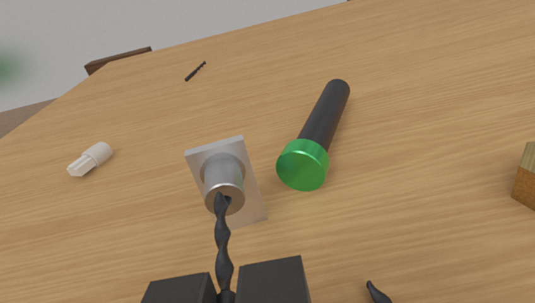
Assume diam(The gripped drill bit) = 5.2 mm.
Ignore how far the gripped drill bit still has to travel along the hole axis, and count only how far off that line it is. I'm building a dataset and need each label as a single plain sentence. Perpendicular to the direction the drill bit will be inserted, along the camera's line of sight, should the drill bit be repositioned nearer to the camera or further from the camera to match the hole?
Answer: It should be repositioned further from the camera.
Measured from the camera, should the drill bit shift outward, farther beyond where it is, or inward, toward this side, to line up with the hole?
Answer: Outward
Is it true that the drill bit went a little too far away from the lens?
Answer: No
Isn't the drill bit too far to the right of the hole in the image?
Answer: No
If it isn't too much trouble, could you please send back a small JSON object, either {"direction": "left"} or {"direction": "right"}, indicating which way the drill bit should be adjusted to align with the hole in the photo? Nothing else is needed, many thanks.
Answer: {"direction": "right"}
